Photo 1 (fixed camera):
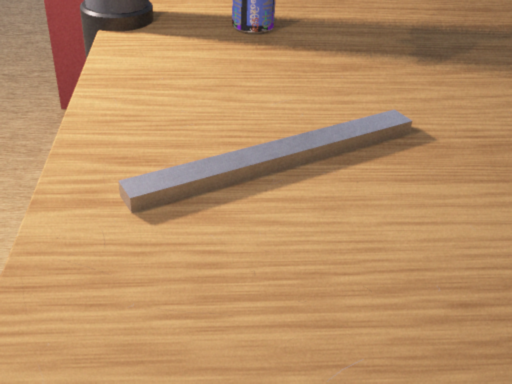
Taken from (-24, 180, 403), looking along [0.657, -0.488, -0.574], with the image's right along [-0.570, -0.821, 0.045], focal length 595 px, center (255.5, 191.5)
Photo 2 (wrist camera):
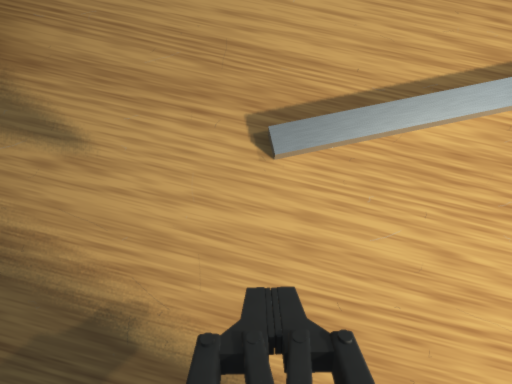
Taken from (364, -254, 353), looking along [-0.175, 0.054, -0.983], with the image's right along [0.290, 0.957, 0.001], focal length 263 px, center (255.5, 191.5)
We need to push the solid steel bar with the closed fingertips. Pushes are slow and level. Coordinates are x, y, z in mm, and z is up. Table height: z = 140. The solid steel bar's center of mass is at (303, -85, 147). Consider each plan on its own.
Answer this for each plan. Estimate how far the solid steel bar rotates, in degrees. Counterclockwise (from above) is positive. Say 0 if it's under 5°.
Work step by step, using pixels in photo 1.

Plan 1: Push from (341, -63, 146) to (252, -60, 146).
Center of mass: (279, 154)
Path: (231, 142) to (292, 195)
Looking along the push, its line passes 24 mm right of the center of mass.
Pushing on the right turns it counterclockwise.
Answer: 29

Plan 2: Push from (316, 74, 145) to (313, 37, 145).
Center of mass: (279, 154)
Path: (89, 208) to (138, 195)
The line of the push goes through the center of mass.
That leaves almost no lever to turn it.
Answer: 0
